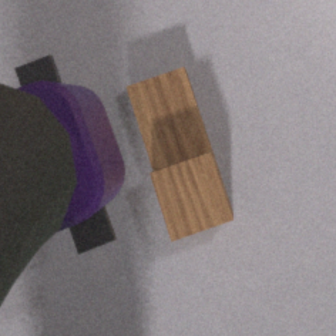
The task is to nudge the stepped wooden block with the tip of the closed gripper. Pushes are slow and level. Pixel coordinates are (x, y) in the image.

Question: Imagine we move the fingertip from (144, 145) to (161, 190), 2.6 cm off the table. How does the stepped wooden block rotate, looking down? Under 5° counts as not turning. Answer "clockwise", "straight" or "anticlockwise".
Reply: anticlockwise
